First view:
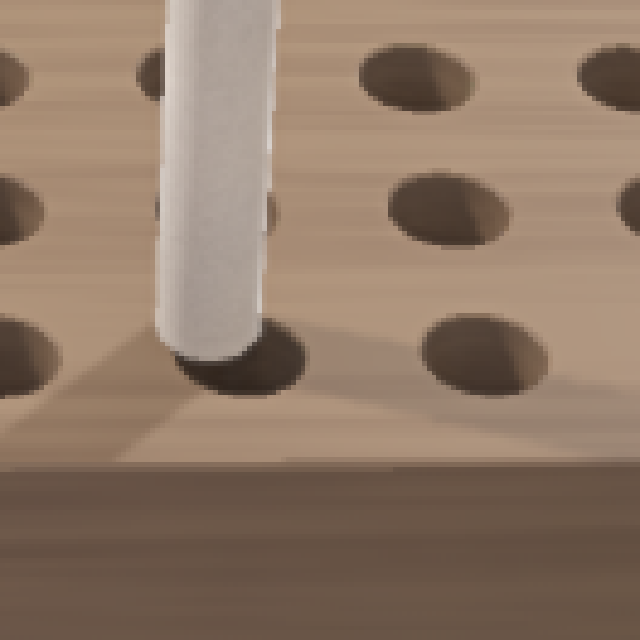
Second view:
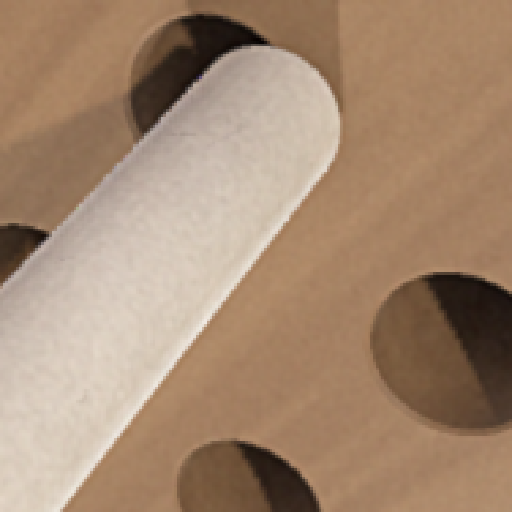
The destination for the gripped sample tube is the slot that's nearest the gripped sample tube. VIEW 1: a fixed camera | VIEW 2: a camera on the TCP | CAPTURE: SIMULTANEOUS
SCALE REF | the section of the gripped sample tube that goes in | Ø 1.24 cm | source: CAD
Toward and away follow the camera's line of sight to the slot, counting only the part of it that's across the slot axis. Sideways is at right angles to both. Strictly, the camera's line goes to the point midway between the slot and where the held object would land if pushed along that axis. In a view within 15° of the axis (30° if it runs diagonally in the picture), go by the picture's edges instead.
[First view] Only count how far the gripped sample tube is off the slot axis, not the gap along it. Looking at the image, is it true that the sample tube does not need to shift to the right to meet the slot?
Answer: No
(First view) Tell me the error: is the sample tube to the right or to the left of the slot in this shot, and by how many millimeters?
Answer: To the left, 4.3 millimeters
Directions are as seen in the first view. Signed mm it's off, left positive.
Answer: 4.3 mm
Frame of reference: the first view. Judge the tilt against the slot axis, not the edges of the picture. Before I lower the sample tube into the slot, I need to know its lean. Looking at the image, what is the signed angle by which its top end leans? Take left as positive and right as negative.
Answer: 2.2°
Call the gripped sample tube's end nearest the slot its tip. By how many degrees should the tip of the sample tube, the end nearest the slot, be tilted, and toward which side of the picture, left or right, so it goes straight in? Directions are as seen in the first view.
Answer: 2.2° to the left
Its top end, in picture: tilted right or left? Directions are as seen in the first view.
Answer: left
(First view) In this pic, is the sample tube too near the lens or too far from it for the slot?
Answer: Too far
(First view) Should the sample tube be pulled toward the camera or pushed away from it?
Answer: pulled
